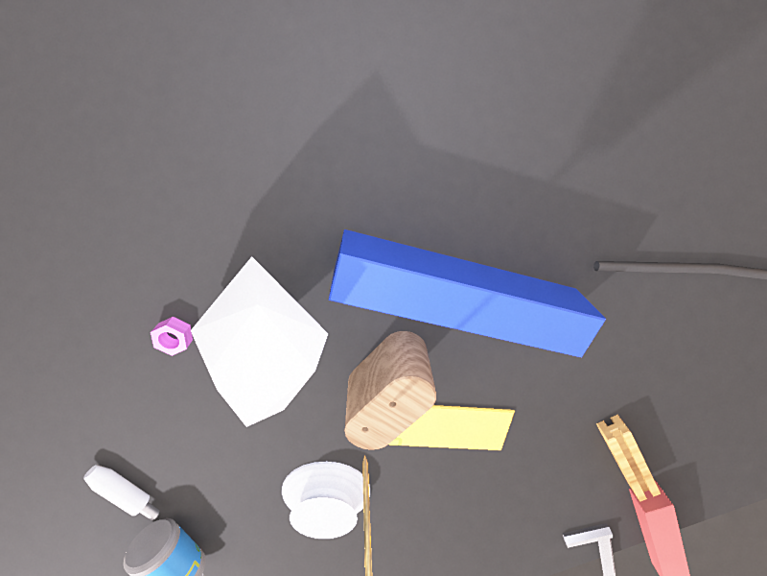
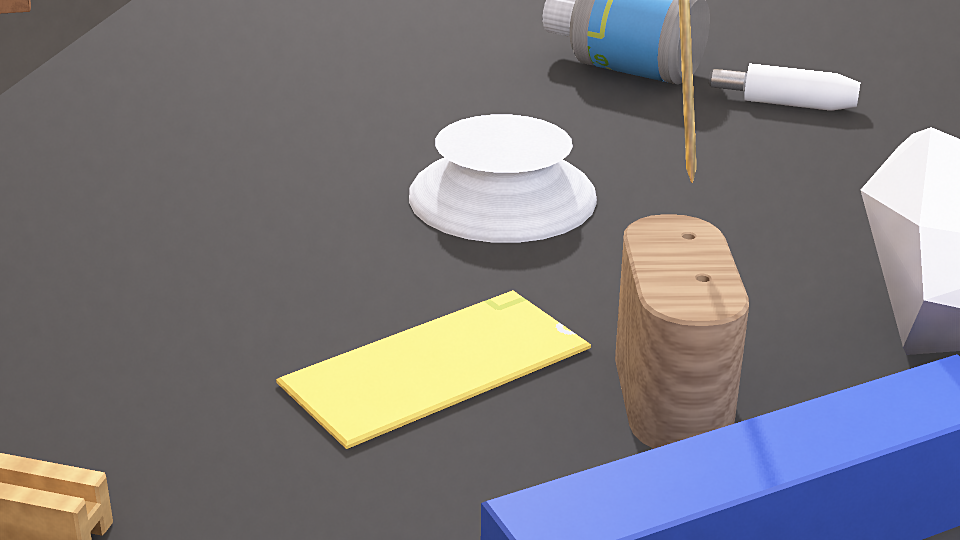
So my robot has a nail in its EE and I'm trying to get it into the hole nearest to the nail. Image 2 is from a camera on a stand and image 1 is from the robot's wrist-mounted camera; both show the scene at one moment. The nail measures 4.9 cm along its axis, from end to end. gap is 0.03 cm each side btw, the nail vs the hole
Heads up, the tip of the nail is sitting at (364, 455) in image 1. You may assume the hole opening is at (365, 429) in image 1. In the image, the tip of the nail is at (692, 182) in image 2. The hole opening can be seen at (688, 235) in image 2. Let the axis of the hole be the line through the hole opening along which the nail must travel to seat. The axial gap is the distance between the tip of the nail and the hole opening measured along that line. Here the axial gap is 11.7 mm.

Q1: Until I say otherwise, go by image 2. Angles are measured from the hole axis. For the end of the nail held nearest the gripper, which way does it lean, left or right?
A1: left

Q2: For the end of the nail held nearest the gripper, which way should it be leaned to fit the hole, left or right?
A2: right

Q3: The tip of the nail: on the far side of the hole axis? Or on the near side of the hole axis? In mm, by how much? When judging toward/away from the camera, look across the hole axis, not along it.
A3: Far side, 0.3 mm

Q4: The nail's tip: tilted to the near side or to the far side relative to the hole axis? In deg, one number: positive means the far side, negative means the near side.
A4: -3.0

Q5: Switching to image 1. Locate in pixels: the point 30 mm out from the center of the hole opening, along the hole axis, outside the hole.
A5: (364, 502)

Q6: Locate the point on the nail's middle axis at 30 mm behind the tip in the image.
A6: (367, 547)

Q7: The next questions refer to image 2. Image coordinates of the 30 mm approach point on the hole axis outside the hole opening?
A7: (702, 97)

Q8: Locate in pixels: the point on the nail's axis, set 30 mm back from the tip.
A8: (685, 35)

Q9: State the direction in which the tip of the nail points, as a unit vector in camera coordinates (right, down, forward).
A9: [0.11, 0.89, 0.44]

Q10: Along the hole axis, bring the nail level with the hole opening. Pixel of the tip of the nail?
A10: (687, 234)

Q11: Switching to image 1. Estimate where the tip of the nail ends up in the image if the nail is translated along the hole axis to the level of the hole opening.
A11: (365, 430)
